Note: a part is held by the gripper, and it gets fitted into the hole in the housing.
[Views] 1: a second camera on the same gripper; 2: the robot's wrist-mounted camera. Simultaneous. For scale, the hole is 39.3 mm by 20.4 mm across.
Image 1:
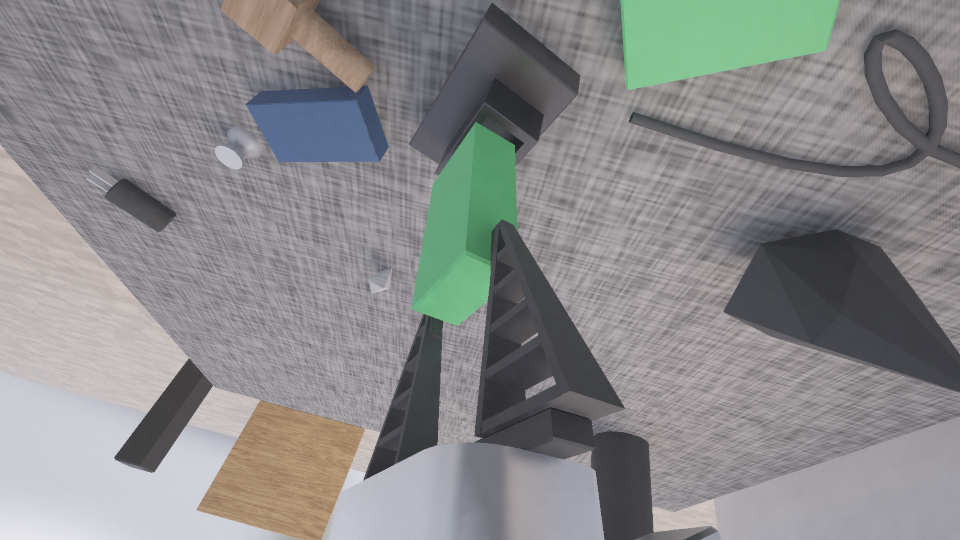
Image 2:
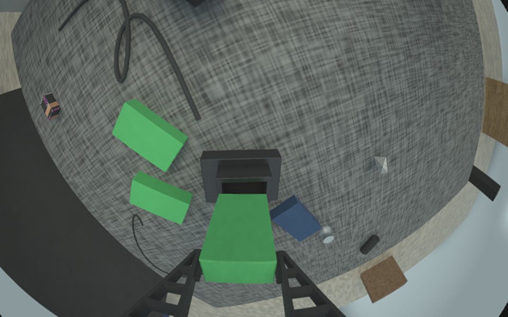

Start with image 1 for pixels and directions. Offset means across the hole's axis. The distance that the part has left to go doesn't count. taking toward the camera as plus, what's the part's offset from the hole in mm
+3.1 mm
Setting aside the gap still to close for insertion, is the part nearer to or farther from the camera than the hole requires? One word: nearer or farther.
nearer
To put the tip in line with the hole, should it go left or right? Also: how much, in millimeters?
right, 3.8 mm
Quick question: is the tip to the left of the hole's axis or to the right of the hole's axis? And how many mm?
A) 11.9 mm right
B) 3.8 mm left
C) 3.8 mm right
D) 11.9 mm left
B
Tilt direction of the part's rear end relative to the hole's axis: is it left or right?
right
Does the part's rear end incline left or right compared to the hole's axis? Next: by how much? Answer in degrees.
right, 10 deg
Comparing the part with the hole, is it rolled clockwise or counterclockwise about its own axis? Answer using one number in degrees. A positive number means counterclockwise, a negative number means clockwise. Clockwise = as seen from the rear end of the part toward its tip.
0
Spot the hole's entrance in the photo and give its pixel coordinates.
(482,158)
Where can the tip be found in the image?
(472,164)
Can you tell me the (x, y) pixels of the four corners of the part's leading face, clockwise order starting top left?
(476,123), (511,144), (468,198), (435,182)
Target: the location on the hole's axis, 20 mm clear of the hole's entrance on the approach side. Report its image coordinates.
(473,184)
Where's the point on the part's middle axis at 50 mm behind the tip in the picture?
(465,244)
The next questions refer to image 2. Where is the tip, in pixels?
(242,203)
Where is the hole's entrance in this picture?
(244,191)
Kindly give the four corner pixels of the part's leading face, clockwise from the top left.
(220,194), (264,194), (264,212), (221,212)
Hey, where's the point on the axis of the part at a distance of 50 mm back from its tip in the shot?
(239,245)
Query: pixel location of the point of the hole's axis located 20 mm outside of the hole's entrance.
(245,206)
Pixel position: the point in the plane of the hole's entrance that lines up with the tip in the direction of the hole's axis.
(242,195)
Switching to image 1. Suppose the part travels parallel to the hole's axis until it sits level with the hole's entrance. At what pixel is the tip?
(477,150)
